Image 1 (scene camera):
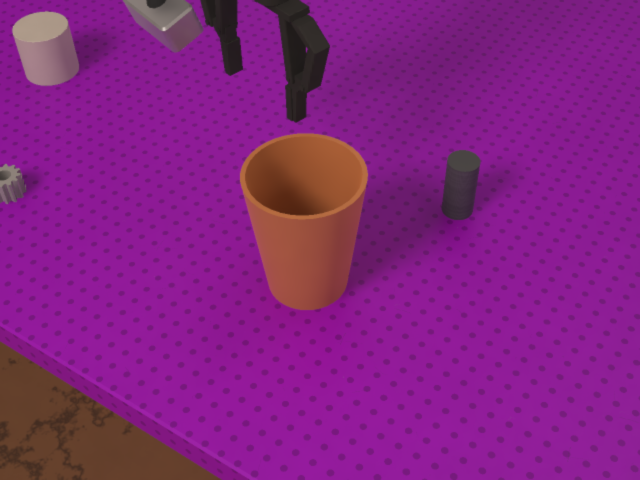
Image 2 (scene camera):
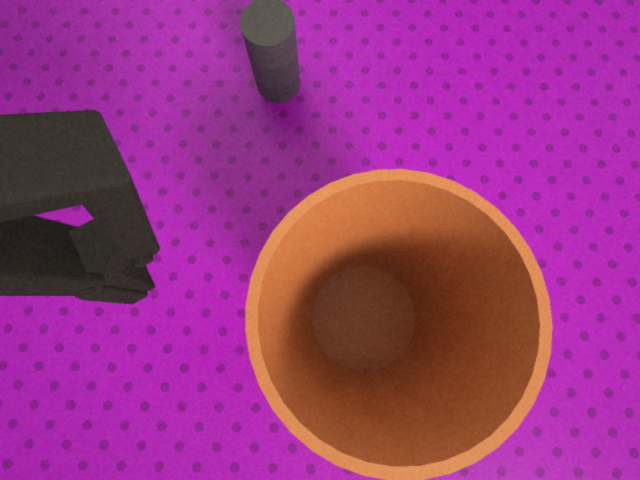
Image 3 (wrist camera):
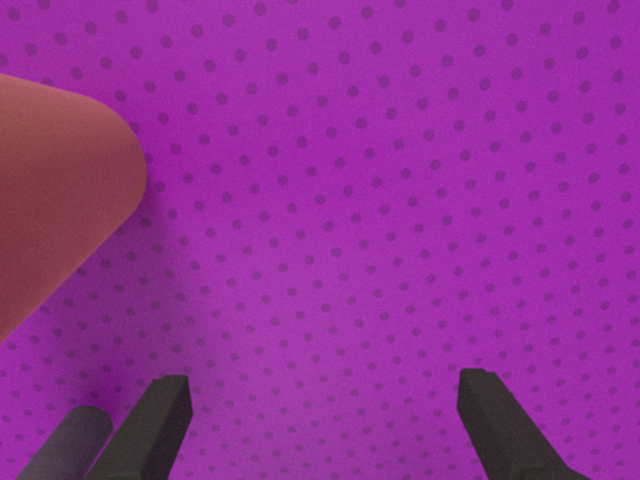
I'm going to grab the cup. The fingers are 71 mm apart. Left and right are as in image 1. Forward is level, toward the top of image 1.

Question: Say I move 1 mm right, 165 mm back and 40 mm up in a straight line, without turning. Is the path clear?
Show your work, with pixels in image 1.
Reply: Path of the gripper's tip: (264, 93) to (250, 201)
Height above the table: 92 mm to 133 mm
After 34 mm, a finger hits the cup at (295, 134).
Answer: No.
